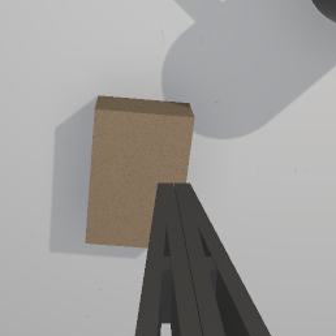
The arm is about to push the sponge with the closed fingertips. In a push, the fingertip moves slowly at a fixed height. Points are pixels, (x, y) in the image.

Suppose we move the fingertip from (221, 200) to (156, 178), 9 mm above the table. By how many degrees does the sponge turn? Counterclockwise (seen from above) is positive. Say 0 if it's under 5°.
0
